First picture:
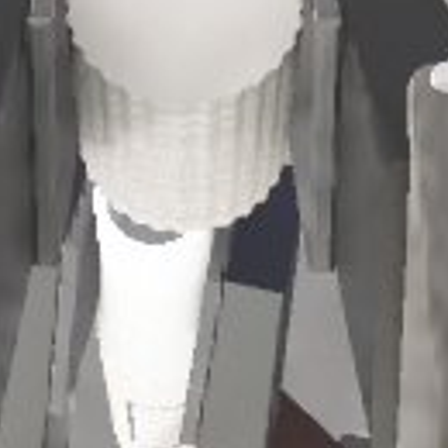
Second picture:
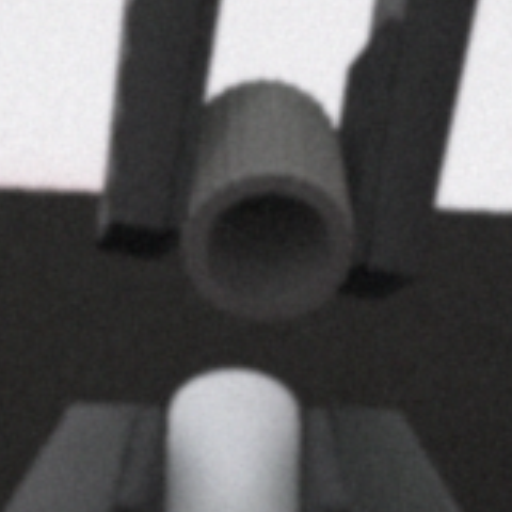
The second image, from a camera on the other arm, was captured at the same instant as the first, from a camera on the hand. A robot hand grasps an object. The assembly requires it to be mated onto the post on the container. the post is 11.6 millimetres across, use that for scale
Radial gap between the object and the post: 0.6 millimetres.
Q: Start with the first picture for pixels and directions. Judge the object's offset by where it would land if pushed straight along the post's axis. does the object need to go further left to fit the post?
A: yes
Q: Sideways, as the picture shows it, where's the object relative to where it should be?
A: Too far right
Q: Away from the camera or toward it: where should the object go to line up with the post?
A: Away from it
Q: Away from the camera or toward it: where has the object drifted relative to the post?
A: Toward it
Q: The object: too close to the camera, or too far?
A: Too close
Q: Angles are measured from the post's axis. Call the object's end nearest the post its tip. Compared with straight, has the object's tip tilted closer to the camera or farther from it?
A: Closer to the camera.
